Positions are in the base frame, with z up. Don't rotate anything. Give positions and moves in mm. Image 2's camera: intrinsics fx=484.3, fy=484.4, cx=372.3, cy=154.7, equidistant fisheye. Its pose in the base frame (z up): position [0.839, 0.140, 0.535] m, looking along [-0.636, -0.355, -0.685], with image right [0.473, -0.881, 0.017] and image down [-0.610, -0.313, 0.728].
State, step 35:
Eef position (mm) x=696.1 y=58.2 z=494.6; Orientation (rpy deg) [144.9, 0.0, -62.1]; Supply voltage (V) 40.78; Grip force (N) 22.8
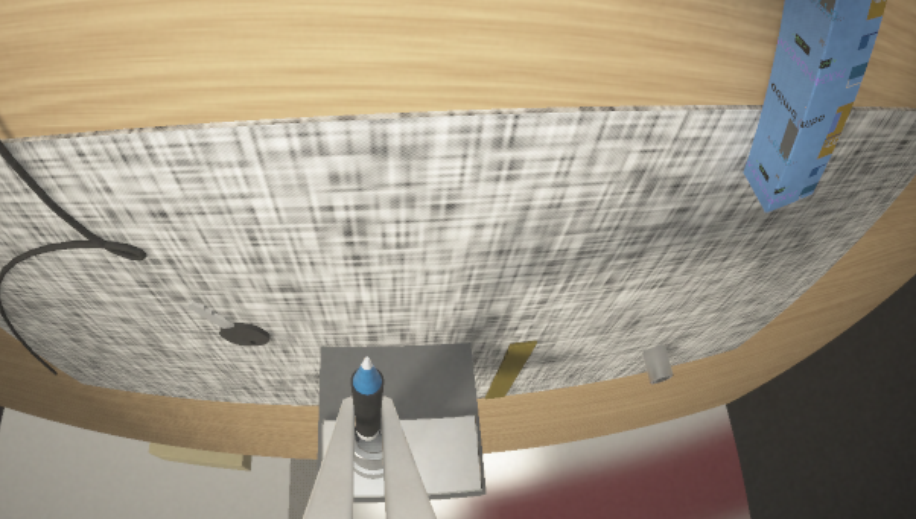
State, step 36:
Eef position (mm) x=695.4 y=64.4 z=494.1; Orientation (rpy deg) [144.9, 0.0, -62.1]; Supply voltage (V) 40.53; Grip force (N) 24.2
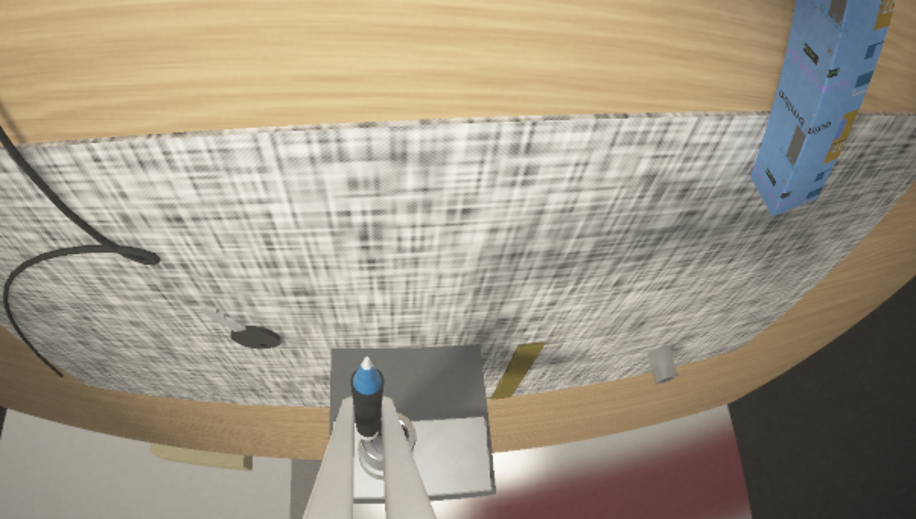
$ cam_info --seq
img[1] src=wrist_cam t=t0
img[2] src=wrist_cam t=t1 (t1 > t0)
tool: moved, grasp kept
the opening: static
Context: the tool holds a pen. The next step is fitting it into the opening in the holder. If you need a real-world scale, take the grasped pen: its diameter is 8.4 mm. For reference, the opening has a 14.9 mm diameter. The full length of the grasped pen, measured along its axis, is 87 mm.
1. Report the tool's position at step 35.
x=696.1 y=58.2 z=494.6
